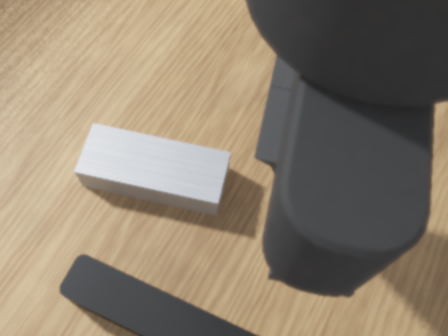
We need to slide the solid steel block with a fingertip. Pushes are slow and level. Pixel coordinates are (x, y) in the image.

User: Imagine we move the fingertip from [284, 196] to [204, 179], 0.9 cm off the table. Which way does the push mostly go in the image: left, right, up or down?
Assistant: left

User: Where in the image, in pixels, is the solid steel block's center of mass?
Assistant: [154, 169]

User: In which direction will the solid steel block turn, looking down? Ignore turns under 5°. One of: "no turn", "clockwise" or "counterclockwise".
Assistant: no turn
